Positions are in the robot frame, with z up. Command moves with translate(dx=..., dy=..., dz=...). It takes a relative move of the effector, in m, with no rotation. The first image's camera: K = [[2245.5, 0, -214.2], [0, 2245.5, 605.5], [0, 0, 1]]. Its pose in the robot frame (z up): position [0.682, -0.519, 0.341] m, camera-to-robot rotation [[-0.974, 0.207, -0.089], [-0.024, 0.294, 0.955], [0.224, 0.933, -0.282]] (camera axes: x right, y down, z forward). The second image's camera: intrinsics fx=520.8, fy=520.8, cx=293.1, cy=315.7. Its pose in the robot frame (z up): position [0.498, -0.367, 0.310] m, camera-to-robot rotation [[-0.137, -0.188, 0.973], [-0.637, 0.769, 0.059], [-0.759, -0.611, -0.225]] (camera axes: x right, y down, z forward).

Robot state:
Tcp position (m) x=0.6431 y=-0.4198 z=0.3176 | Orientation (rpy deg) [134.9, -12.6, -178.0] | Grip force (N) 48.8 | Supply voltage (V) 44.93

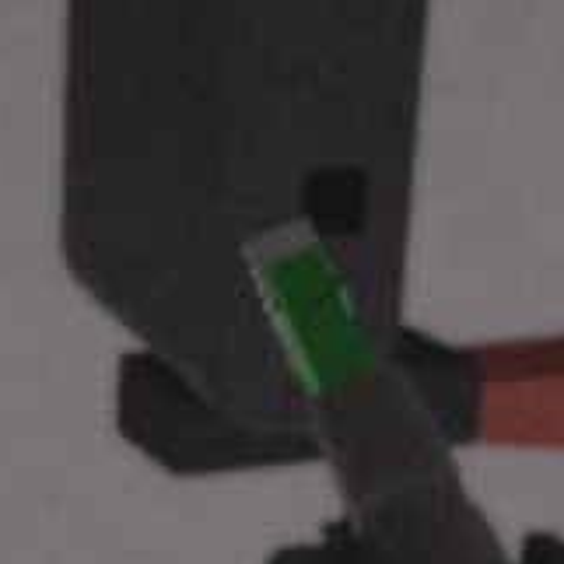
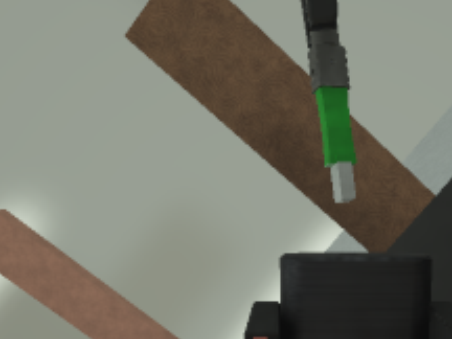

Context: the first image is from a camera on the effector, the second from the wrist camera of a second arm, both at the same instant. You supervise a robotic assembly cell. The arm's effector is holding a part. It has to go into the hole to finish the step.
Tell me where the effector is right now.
x=0.6431 y=-0.4198 z=0.3176
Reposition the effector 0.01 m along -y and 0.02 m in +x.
translate(dx=0.0200, dy=-0.0100, dz=0.0000)
